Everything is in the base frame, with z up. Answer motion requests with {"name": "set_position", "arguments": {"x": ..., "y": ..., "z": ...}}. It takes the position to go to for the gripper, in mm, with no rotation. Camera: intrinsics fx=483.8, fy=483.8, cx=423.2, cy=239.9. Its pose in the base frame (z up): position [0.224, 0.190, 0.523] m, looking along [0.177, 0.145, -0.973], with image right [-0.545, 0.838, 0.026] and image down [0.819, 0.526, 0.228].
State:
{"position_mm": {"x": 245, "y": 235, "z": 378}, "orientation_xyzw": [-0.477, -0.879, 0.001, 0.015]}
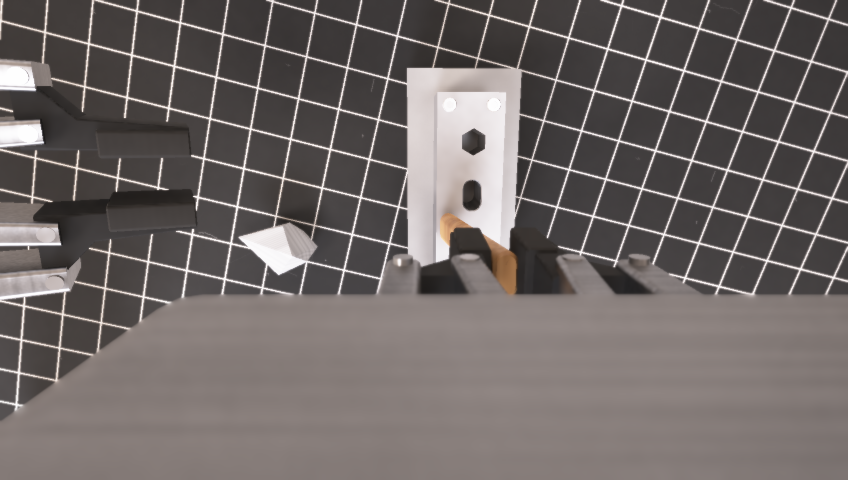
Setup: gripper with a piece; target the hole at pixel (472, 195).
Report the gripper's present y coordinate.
235

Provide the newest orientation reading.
[-0.477, -0.879, 0.001, 0.015]

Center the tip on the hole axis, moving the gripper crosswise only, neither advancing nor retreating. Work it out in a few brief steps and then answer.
Now at {"x": 245, "y": 235, "z": 378}
Move by {"x": -19, "y": 1, "z": 0}
x: 245 - 19 = 226
y: 235 + 1 = 236
z: 378 + 0 = 378
Final answer: {"name": "set_position", "arguments": {"x": 226, "y": 236, "z": 378}}
